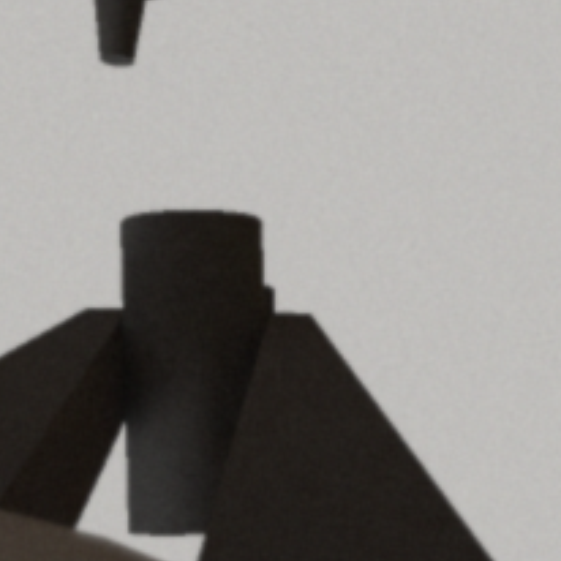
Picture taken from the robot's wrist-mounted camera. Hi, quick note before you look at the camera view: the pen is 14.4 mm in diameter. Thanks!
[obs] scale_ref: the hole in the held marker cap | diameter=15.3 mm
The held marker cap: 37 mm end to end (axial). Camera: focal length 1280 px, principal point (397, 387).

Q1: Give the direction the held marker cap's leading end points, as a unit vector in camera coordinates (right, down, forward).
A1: [-0.03, -1.00, 0.02]

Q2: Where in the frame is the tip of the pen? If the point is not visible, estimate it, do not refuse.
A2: (116, 60)

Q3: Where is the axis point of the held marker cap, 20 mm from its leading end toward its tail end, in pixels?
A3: (196, 384)

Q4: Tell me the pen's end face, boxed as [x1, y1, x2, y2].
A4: [99, 54, 134, 66]

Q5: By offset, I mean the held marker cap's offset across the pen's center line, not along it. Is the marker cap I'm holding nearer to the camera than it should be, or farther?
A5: It's nearer than it should be.

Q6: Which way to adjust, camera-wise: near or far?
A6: Far.

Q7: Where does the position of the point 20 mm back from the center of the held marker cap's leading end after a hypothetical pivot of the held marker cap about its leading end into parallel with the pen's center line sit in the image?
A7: (185, 383)

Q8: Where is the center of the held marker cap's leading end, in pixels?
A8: (191, 220)

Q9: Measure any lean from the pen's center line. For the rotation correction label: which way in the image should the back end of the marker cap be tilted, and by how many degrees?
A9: Left, 4.0°

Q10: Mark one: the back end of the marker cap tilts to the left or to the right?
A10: right

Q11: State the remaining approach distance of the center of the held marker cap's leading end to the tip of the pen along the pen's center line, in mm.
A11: 21 mm

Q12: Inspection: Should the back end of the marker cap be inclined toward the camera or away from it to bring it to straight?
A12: The back end should be inclined 4.1° toward the camera.

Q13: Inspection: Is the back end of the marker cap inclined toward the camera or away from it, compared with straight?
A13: The back end is inclined 4.1° away from the camera.

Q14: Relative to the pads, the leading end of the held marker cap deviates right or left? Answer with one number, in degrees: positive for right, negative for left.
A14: -3.2

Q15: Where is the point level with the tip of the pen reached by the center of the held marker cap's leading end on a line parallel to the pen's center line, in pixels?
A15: (199, 52)

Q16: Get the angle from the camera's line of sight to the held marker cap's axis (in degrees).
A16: 81.1°

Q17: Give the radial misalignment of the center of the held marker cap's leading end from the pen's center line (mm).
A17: 11 mm

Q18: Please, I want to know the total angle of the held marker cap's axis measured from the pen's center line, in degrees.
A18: 5.7°
